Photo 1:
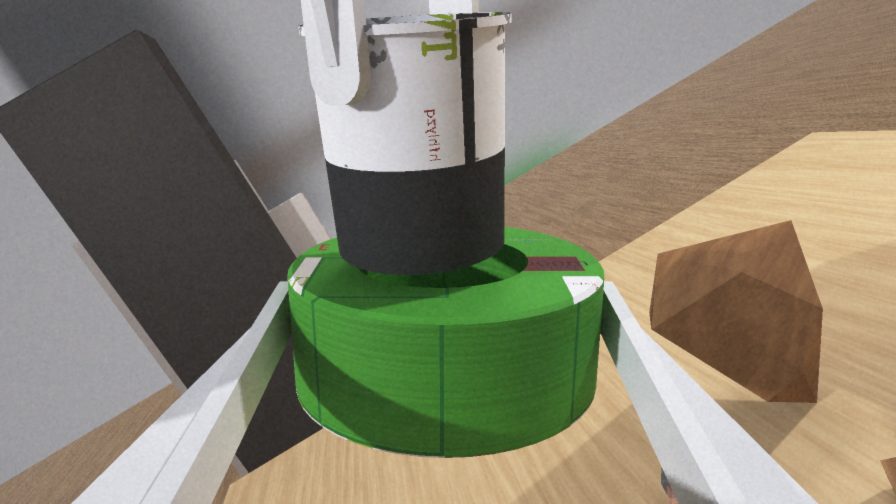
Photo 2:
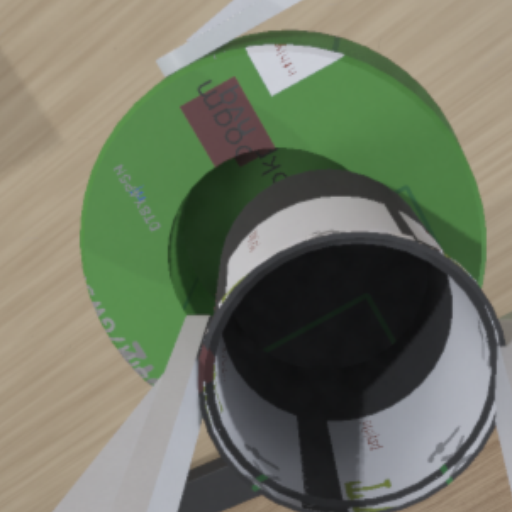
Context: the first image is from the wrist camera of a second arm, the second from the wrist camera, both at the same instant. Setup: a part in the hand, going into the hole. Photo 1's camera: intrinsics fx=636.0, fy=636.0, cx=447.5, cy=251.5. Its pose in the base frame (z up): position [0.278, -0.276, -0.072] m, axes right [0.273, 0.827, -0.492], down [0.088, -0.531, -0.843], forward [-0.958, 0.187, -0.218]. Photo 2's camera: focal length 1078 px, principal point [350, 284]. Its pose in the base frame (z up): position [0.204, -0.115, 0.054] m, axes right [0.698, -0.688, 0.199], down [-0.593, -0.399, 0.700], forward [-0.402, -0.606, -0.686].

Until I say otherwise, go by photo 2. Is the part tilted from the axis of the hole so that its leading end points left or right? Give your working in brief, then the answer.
Leading end at [326, 273]
50 mm back along its center line: [350, 365]
If it were straight, that would be at [318, 365]
The difference has a component of 32.2 px right
At about 6.01 px/mm, that's 32.2 / 6.01 = 5.4 mm
Its tail end leans asin(5.4 / 50) = 6° that way, so its leading end points left
So: Left
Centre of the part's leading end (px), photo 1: [422, 241]
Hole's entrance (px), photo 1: [441, 258]
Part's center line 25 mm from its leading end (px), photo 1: [415, 150]
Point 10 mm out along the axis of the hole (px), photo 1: [441, 224]
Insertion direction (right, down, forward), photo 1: [0.00, 0.96, 0.29]
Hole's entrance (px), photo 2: [281, 260]
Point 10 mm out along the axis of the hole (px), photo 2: [278, 274]
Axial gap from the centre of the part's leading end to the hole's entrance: 7.6 mm
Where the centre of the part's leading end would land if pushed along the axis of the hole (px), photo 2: [327, 262]
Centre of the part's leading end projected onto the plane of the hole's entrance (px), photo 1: [422, 267]
